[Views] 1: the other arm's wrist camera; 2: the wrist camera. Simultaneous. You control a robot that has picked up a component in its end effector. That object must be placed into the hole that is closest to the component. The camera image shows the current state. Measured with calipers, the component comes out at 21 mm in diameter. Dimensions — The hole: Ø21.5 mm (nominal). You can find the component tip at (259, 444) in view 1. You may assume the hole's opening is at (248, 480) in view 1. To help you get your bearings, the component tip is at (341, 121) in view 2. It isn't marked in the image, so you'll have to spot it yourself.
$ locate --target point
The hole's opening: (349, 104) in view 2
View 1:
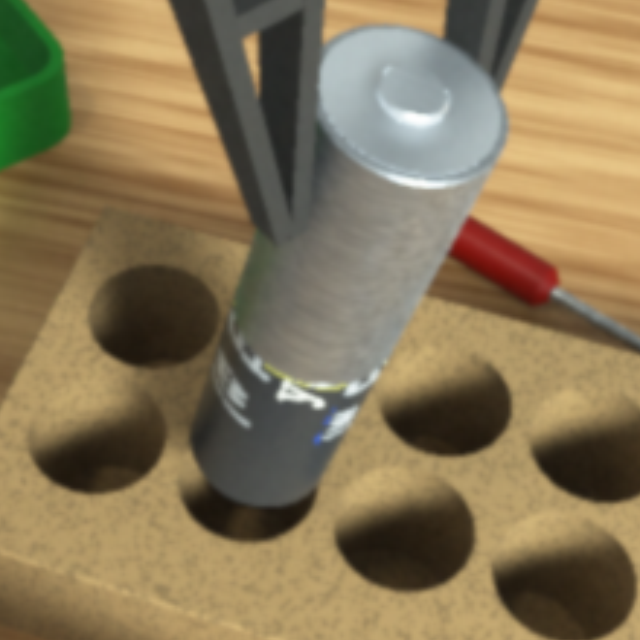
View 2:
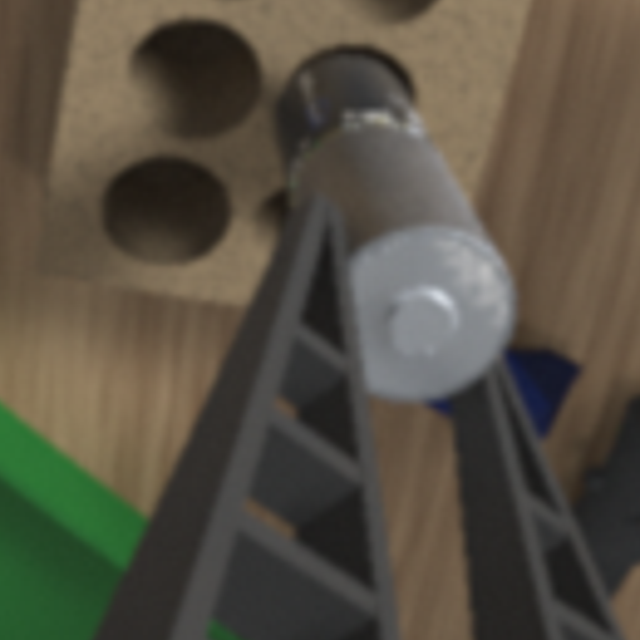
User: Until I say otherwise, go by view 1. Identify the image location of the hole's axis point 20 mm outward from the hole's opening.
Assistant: (252, 405)
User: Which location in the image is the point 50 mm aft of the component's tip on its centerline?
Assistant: (354, 228)
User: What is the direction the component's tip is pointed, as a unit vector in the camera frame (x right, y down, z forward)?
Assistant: [-0.22, 0.43, 0.88]
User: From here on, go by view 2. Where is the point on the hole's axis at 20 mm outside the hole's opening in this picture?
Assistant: (362, 169)
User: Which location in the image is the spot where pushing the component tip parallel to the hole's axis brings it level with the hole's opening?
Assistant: (337, 98)
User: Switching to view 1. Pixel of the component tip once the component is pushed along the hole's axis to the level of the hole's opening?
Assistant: (257, 470)
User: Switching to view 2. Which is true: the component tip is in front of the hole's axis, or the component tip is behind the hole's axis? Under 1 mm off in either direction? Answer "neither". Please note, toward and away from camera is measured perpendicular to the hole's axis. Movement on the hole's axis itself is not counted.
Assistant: In front
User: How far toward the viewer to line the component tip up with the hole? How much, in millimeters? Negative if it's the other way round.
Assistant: -2
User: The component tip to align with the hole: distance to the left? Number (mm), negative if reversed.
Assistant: -2
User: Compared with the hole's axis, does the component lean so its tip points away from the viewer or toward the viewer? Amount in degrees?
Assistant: Away, 10 degrees
